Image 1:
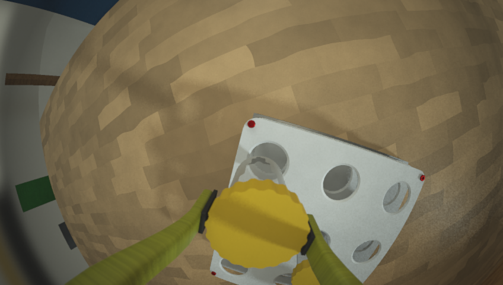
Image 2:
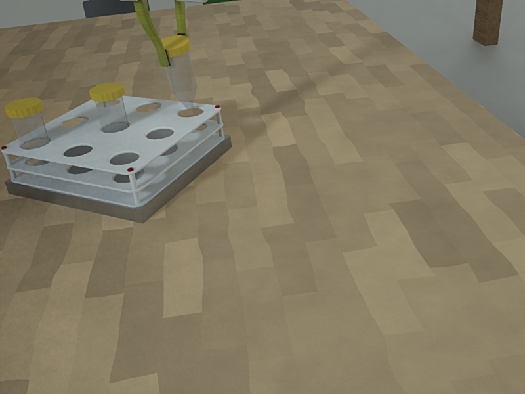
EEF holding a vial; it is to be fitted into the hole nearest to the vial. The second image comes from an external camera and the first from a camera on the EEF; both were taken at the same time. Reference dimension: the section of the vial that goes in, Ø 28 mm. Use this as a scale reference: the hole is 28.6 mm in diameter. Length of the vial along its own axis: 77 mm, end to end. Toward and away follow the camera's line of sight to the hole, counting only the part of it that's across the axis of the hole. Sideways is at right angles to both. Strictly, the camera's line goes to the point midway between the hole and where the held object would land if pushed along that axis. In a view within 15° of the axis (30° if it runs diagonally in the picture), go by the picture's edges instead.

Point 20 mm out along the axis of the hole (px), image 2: (187, 94)

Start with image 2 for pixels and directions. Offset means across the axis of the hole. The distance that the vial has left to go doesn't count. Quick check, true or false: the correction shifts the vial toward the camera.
True

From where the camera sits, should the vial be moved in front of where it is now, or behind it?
in front
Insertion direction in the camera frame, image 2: [0.09, 0.86, 0.50]
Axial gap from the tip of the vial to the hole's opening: 1.8 mm
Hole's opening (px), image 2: (190, 111)
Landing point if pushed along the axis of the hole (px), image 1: (259, 165)
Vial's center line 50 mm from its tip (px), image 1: (258, 198)

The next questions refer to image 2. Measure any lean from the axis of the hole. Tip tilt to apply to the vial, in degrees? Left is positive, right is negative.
+5.4°

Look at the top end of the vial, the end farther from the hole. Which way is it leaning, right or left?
Left
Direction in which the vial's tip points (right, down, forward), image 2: [0.16, 0.77, 0.62]
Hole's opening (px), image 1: (267, 162)
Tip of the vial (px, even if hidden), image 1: (258, 166)
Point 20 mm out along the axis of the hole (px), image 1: (263, 170)
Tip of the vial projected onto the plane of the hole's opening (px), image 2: (190, 109)
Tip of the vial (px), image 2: (189, 107)

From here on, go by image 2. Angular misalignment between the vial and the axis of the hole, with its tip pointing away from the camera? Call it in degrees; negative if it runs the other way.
+7.6

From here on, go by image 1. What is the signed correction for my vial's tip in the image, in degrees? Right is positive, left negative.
9.1°
